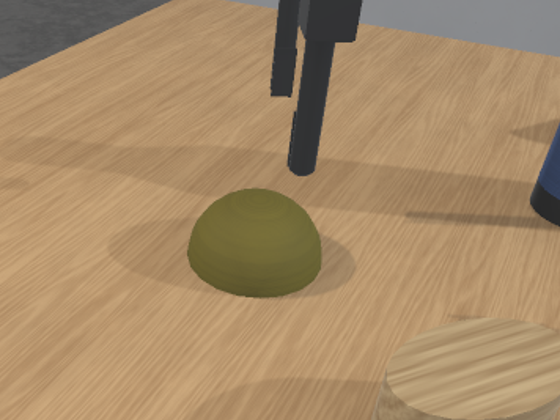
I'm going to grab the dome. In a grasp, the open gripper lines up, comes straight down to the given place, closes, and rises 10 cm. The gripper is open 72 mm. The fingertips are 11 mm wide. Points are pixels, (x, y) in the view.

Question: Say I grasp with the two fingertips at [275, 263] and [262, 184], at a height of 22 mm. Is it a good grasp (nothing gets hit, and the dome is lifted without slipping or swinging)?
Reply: No.
